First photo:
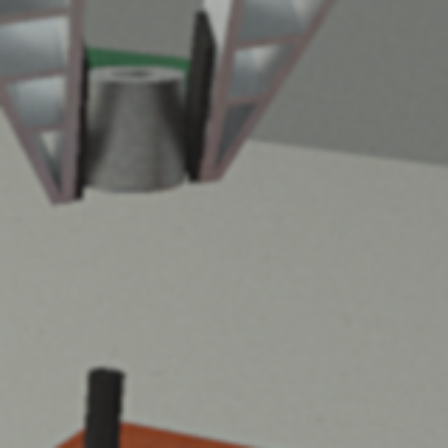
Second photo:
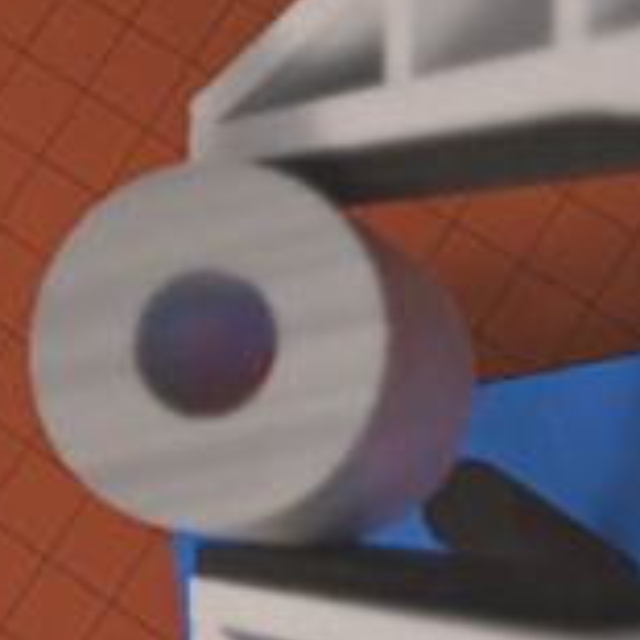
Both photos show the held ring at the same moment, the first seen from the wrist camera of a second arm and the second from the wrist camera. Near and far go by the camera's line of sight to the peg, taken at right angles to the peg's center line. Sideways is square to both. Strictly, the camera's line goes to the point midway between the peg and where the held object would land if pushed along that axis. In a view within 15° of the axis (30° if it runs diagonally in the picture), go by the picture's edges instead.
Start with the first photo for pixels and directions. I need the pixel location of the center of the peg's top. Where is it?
(106,372)
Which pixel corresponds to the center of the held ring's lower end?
(132,183)
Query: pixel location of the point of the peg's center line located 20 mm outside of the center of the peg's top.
(114,261)
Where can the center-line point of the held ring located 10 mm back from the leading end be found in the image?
(132,125)
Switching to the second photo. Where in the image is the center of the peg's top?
(467,505)
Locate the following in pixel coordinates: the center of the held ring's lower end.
(320,386)
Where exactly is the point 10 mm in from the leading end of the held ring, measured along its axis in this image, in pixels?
(263,365)
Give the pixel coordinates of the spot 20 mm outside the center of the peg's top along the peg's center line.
(391,461)
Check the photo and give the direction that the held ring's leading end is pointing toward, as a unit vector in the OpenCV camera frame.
[0.18, 0.12, 0.98]
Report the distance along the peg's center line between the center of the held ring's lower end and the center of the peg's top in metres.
0.0337 m
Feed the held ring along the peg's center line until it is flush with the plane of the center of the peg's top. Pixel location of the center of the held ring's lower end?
(463,474)
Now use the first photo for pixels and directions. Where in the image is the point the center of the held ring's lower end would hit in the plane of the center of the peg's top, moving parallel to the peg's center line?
(117,372)
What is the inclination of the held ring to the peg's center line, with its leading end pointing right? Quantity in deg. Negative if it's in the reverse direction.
+4
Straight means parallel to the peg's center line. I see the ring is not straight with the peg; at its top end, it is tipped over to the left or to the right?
It is tipped to the left.
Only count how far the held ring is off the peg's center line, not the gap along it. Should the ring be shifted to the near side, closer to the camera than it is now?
Yes
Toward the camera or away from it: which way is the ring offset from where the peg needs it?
Away
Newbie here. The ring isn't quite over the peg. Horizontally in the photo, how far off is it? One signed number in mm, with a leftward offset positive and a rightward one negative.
-2.0 mm
